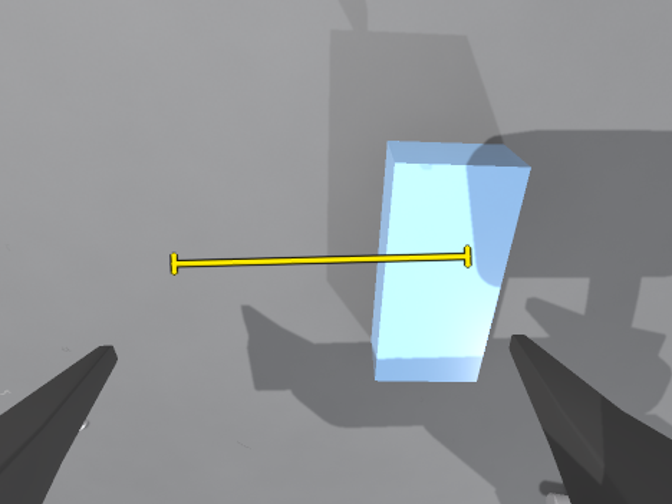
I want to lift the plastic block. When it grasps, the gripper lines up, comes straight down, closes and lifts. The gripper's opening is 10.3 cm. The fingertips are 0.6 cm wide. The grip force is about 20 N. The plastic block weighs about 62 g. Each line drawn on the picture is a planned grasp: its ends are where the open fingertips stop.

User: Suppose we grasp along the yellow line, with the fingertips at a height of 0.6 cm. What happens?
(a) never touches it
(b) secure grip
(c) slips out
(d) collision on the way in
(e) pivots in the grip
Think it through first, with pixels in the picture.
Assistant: Open fingertips: (174, 263) and (467, 256)
Way in: a finger hits the plastic block at (481, 275).
Answer: d
